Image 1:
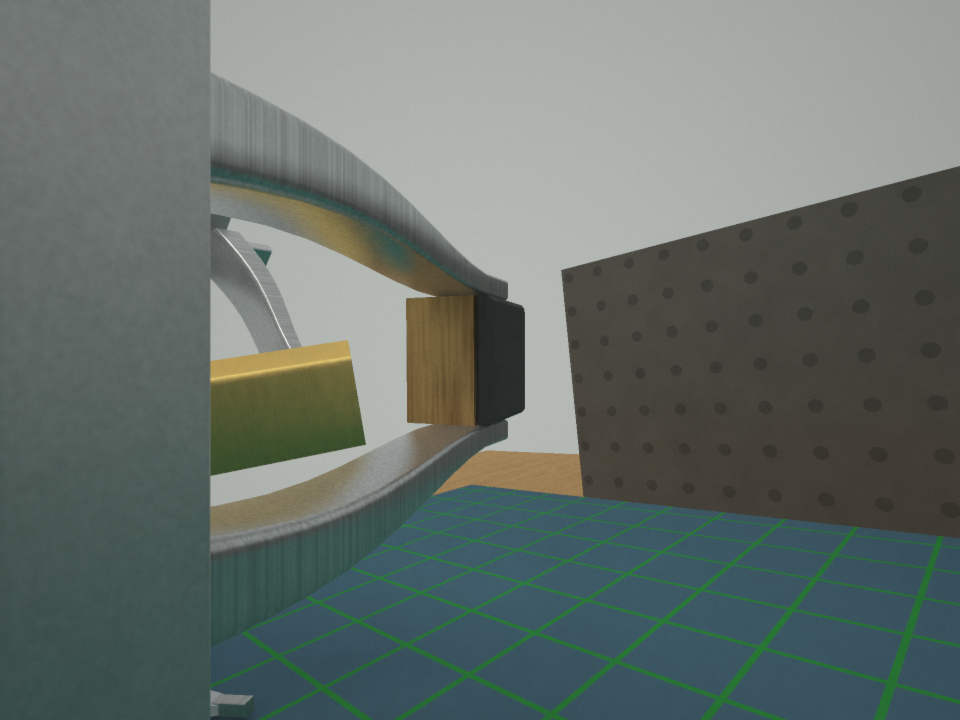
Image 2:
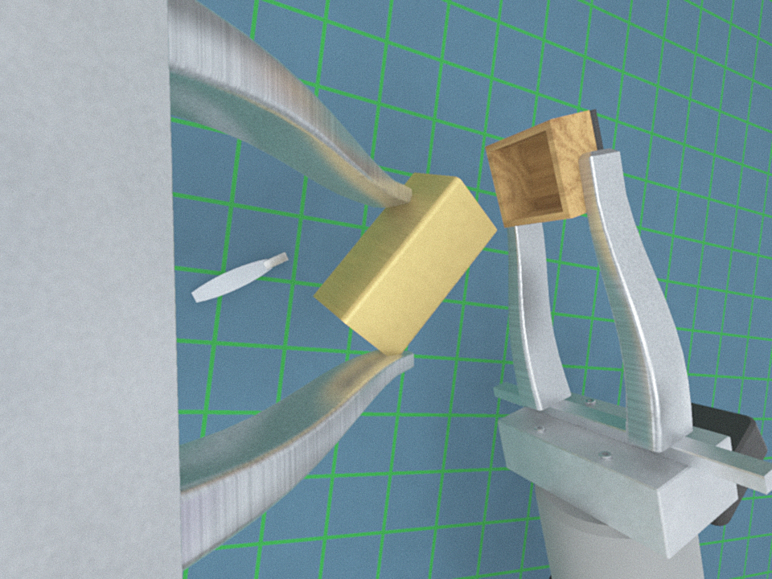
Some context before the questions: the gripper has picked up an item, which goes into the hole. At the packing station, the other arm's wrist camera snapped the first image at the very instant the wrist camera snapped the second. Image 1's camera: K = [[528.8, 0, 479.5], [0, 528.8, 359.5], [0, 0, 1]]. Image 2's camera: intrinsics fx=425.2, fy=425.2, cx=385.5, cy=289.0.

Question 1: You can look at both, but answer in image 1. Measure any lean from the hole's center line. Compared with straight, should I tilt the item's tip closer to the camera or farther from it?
Closer to the camera.
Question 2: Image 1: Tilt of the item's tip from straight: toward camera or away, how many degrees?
Away, 33.1°
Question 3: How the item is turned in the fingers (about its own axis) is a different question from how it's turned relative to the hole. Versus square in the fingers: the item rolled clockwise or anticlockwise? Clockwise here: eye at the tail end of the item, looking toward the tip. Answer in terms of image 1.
clockwise
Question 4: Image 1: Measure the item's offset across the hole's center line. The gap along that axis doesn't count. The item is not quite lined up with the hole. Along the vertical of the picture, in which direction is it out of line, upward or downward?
Downward
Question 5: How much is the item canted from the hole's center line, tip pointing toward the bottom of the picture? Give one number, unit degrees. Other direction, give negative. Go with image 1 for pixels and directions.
-10.4
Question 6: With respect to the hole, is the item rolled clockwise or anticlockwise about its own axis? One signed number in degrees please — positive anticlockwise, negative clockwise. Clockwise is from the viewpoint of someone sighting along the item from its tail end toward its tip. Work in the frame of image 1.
-15.0
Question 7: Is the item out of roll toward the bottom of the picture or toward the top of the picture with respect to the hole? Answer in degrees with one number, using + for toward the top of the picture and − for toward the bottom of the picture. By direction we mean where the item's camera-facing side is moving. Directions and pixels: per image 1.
-15.0
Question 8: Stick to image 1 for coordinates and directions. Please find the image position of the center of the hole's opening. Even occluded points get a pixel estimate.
(432, 359)
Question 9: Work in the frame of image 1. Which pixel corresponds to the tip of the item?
(356, 389)
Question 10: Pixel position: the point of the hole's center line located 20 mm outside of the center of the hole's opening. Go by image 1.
(377, 359)
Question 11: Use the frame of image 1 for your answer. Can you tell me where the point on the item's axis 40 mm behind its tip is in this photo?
(230, 411)
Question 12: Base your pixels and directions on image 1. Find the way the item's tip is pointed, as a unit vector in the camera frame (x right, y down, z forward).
[0.96, -0.16, 0.23]
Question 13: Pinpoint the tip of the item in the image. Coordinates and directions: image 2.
(454, 201)
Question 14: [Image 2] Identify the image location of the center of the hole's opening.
(524, 179)
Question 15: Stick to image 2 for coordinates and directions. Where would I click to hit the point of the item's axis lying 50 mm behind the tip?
(375, 300)
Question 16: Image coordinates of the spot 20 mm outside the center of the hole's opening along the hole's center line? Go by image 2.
(486, 191)
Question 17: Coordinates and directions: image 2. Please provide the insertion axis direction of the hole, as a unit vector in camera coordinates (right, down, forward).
[0.85, -0.32, 0.41]
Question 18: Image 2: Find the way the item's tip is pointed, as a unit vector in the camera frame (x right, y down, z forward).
[0.62, -0.78, 0.11]
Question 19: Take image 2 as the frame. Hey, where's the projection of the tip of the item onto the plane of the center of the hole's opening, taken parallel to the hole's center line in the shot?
(506, 185)
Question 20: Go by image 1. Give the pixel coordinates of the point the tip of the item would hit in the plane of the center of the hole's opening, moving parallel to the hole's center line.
(432, 391)
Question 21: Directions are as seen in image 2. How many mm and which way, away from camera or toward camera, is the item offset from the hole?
10.2 mm away from the camera.
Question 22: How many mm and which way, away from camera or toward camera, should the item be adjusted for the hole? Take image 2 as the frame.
10.2 mm toward the camera.
